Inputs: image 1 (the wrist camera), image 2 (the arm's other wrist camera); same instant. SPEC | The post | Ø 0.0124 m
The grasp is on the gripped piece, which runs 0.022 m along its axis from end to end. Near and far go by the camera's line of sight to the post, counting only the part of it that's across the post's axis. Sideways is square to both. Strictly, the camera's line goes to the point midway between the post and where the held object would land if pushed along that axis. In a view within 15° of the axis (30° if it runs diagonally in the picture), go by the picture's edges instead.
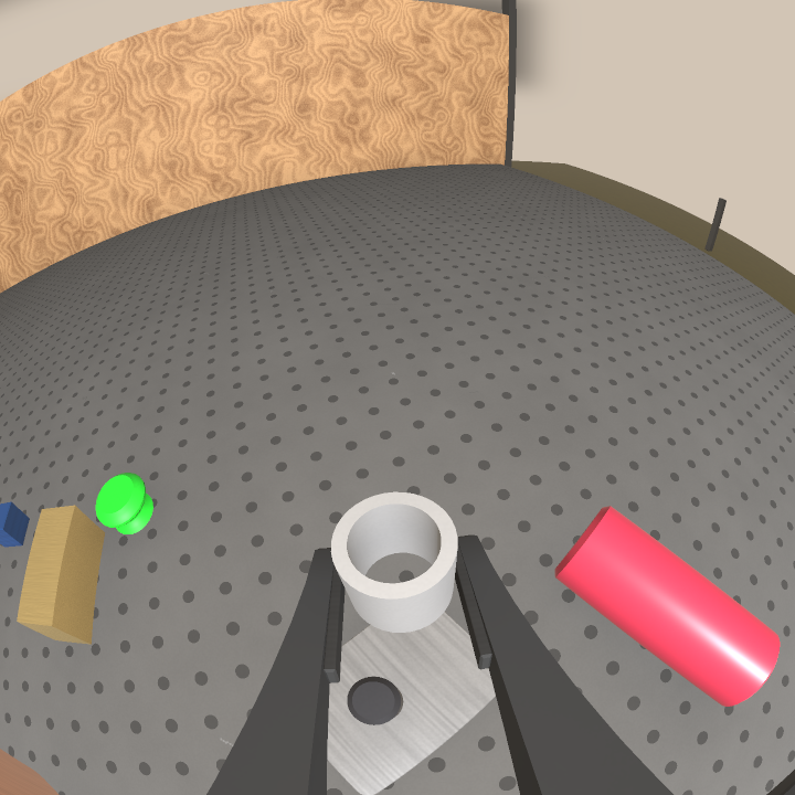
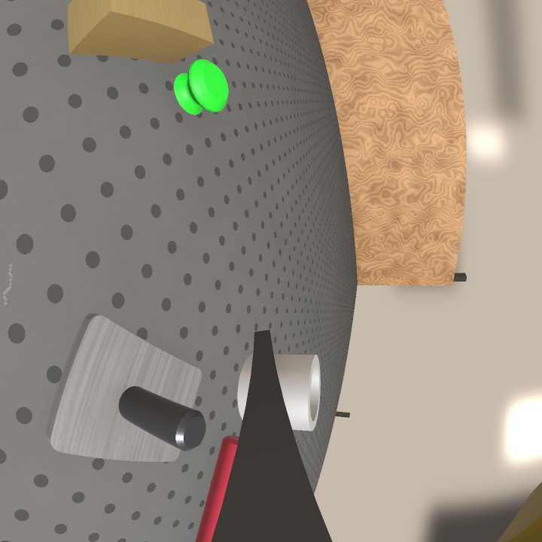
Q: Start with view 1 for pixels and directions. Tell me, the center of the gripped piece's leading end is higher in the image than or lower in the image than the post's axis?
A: higher

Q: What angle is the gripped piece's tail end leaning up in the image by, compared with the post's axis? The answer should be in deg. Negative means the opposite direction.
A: 7

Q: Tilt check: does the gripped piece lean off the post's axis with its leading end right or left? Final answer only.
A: right

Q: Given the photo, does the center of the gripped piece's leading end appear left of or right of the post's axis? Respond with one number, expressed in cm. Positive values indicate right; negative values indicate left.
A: 0.6

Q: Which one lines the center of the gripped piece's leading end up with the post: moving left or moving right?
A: left
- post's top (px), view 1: (373, 700)
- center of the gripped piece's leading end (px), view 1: (401, 585)
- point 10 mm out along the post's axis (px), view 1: (368, 700)
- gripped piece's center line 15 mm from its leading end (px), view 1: (396, 557)
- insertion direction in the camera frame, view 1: [0.03, 0.72, 0.69]
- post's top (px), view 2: (195, 432)
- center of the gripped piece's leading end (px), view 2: (252, 389)
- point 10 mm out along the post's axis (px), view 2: (227, 444)
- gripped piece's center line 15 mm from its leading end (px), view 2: (294, 392)
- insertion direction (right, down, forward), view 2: [-0.92, 0.00, 0.40]
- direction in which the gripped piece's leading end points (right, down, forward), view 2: [-0.95, 0.07, 0.31]
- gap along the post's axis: 0.2 cm
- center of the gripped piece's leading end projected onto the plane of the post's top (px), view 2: (248, 388)
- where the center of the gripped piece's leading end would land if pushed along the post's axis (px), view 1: (401, 587)

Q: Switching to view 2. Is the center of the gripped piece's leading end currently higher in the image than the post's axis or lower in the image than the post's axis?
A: higher

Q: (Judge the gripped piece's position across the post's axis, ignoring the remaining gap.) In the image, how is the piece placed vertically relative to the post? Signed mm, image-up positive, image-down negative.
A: +18 mm
